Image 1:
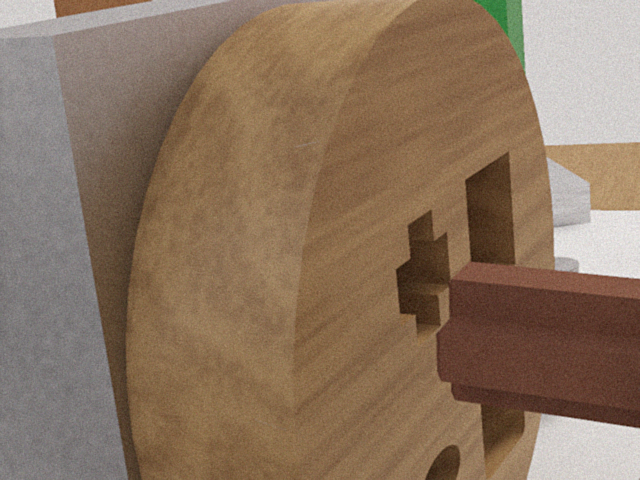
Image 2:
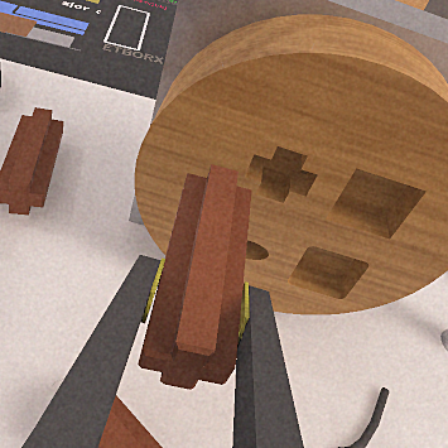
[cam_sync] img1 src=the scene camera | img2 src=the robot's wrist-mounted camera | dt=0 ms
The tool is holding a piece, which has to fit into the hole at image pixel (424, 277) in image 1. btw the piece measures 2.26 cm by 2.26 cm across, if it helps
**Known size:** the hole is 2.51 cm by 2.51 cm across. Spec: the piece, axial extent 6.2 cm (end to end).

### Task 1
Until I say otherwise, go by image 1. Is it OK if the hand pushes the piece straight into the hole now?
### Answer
Not yet. Tilt the piece's back end 2.0 degrees toward the top of the picture and 4.2 degrees toward the viewer, pivoting on its leading end. Shift the piece 9 mm toward the top of the picture and 20 mm away from the viewer. Then slide it straight in.
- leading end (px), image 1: (456, 330)
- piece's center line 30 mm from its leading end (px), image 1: (630, 352)
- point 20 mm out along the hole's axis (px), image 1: (521, 283)
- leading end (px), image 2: (217, 188)
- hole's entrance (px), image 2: (280, 175)
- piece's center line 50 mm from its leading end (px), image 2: (193, 324)
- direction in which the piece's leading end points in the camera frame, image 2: [0.08, -0.64, 0.76]
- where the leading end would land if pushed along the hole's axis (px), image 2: (223, 160)
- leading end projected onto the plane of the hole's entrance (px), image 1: (376, 322)

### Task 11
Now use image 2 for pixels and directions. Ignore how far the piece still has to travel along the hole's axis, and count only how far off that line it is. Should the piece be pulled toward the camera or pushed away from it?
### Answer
pushed

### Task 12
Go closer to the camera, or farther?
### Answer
Farther.

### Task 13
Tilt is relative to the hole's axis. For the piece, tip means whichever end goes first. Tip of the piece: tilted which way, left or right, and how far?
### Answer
2.5° to the left
